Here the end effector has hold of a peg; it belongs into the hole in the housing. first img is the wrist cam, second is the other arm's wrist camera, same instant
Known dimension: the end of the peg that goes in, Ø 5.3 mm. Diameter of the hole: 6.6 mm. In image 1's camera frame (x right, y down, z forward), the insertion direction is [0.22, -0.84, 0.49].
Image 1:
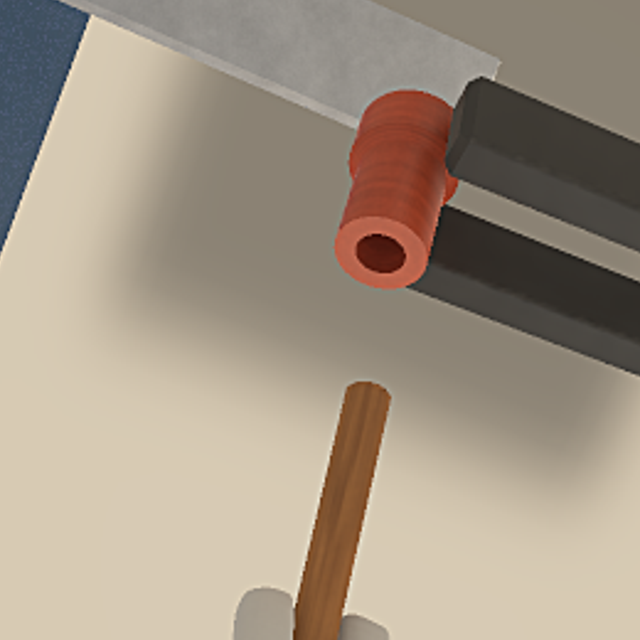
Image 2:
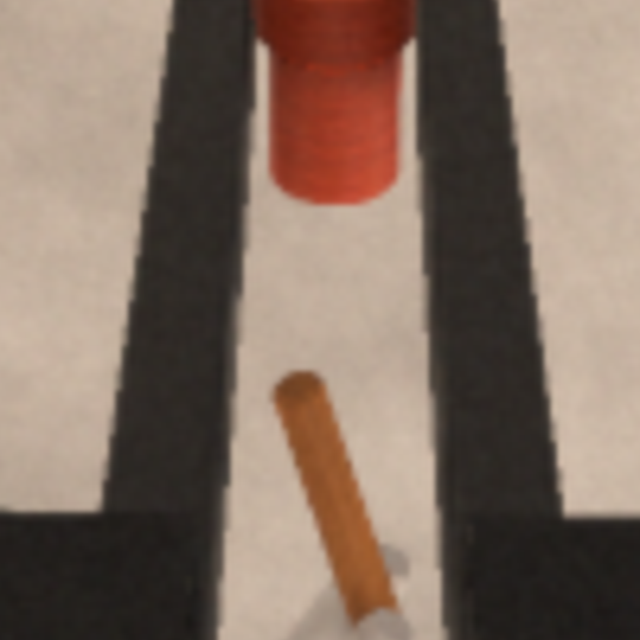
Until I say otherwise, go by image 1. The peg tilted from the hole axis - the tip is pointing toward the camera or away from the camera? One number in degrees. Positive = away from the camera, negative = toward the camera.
-16
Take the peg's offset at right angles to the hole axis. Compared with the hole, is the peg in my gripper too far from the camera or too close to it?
It's too close to the camera.
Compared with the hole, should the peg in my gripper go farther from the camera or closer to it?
It should go farther from the camera.
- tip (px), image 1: [369, 388]
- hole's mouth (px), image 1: [380, 254]
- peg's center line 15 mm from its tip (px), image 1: [341, 512]
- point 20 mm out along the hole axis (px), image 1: [347, 373]
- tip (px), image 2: [295, 383]
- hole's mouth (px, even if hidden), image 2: [334, 167]
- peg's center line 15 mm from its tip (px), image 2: [337, 504]
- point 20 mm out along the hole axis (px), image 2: [333, 337]
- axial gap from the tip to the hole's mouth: 23.8 mm
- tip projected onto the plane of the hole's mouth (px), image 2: [295, 182]
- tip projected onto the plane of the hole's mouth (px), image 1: [408, 243]
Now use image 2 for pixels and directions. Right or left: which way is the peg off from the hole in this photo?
It's off to the left.
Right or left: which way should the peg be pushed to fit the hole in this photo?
It should be pushed to the right.
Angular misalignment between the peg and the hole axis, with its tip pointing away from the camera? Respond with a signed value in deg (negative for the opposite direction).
5
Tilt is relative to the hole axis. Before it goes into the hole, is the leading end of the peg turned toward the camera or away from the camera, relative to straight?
away
